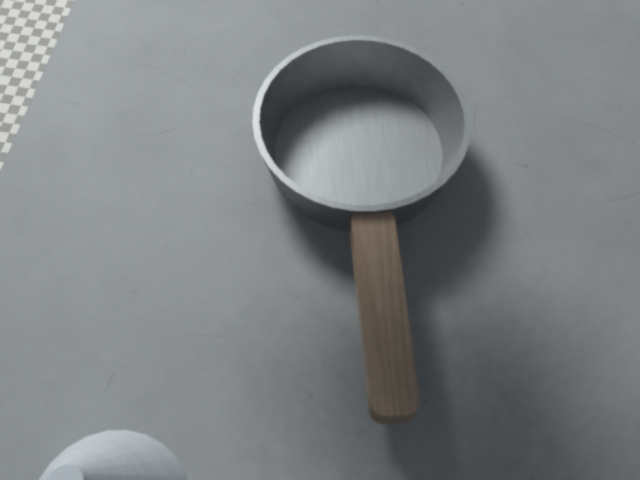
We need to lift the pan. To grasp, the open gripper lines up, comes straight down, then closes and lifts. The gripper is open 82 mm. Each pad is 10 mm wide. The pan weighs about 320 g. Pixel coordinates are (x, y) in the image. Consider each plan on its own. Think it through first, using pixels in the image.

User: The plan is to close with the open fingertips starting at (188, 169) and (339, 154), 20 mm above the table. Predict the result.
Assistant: Way in: clear.
The fingers overlap it by 15 mm from their tips.
Width at the pads: 8 mm
Once gripped, the pads press on it about 15° from head-on.
Weight: about 320 g
Center of mass: (361, 156), 53 mm horizontally from the middle of where it's gripped
That's more twist than the pads can resist.
Answer: It swings in the fingers, since they grip too far from its center of mass.

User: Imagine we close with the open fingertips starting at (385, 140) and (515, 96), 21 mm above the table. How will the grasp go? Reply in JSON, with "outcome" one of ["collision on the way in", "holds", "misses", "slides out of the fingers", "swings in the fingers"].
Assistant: Way in: clear.
The fingers overlap it by 14 mm from their tips.
Width at the pads: 8 mm
Once gripped, the pads press on it about 10° from head-on.
Weight: about 320 g
Center of mass: (361, 156), 58 mm horizontally from the middle of where it's gripped
That's more twist than the pads can resist.
Answer: {"outcome": "swings in the fingers"}
